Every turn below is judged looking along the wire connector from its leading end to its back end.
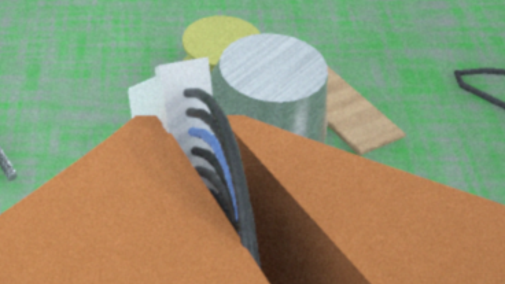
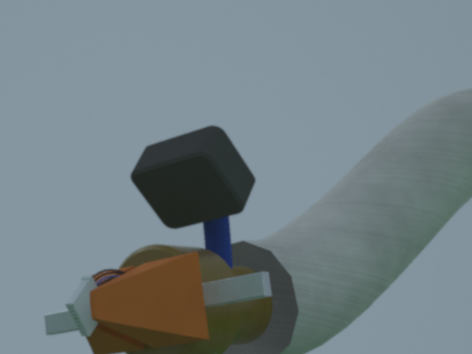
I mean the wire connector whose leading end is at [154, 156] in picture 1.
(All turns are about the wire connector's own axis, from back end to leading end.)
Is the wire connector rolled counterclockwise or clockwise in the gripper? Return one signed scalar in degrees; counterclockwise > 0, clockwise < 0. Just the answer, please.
-9

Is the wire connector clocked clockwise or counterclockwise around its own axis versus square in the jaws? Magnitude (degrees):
9° clockwise
